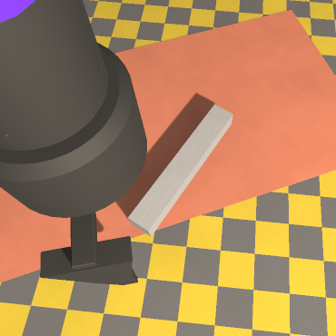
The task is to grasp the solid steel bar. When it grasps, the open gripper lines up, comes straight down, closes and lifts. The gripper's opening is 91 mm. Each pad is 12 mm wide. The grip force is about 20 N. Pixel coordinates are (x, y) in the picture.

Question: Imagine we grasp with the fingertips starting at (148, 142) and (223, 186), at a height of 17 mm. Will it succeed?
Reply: Yes.
